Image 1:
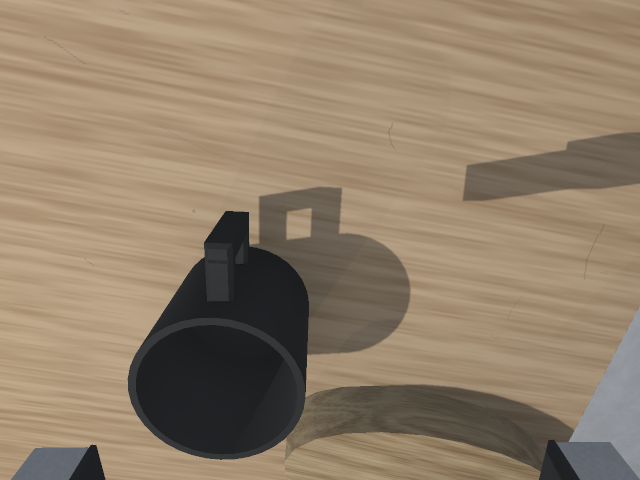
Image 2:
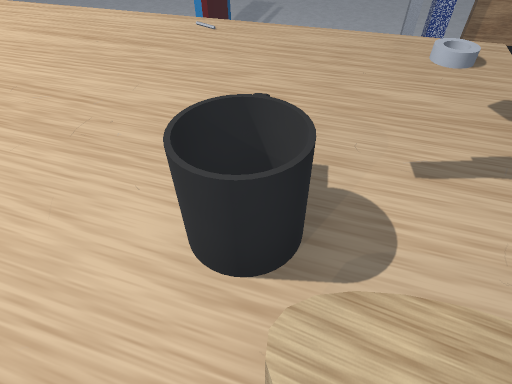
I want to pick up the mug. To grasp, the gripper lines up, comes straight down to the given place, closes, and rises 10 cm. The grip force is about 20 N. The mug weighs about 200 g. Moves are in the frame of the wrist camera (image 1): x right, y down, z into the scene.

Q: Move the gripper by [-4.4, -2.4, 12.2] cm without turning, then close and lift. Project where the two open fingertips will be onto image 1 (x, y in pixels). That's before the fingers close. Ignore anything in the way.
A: [142, 289] and [321, 287]

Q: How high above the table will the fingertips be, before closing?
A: 4.4 cm

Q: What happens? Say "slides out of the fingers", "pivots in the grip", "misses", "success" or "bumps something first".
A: success
